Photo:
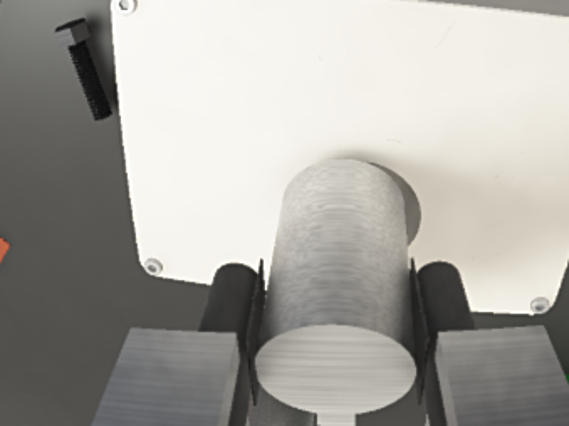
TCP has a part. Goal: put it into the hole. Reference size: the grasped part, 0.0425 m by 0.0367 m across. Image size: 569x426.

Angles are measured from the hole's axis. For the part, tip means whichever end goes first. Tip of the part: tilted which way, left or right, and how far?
3.9° to the left
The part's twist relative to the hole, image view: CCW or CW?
CCW
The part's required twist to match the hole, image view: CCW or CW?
CW
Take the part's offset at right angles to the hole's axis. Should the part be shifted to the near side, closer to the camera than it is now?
No
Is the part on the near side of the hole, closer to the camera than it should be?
Yes
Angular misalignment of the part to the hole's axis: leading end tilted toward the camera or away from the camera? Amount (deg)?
5.8 deg toward
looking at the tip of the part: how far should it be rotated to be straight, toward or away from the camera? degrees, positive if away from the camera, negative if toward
+5.8°
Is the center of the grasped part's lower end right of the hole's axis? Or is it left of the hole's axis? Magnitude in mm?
4.7 mm left
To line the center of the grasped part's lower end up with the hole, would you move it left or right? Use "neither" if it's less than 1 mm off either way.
Right
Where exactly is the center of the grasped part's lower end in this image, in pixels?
(342, 209)
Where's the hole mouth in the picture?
(357, 216)
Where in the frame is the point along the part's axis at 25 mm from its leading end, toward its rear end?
(340, 268)
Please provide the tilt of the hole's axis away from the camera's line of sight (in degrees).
34.4
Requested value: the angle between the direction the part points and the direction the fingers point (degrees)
10.0
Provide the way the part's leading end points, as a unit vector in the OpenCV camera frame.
[0.05, -0.52, 0.85]
